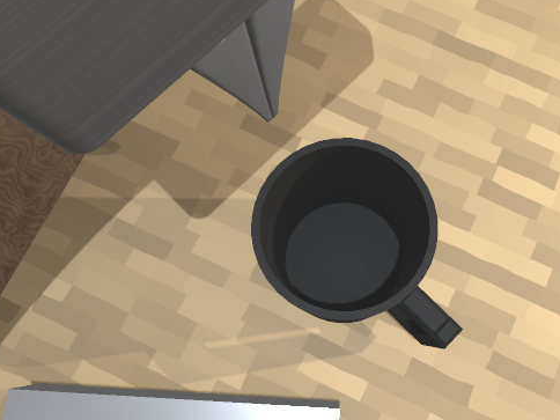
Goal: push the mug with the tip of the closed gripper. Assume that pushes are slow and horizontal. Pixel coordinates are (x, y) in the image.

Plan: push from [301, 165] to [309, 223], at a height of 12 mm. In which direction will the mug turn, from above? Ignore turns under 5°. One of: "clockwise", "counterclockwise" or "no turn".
counterclockwise

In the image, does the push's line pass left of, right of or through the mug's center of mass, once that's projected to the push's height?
Left of it

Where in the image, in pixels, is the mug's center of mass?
[351, 256]

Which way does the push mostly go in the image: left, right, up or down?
down
